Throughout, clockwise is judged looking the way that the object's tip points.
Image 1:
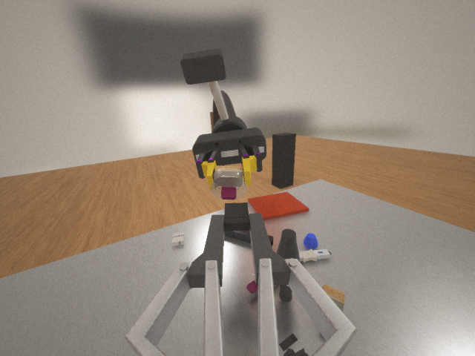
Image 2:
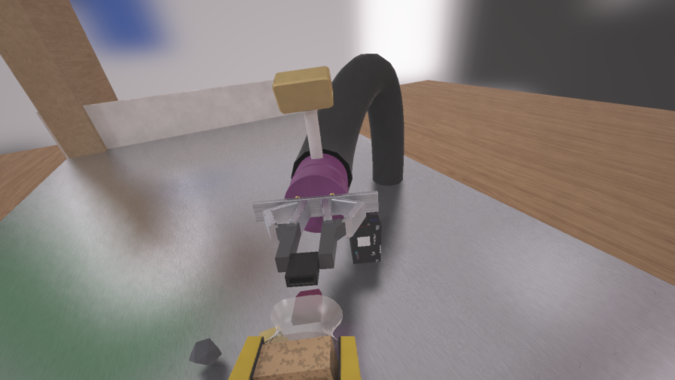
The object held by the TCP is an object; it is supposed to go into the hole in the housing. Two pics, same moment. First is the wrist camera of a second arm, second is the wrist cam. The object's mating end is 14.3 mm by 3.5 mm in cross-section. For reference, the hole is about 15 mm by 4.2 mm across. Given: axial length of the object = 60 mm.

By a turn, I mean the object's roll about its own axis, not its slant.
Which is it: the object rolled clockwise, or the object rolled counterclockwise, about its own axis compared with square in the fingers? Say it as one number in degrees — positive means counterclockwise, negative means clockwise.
+10

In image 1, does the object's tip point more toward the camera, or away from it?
Toward
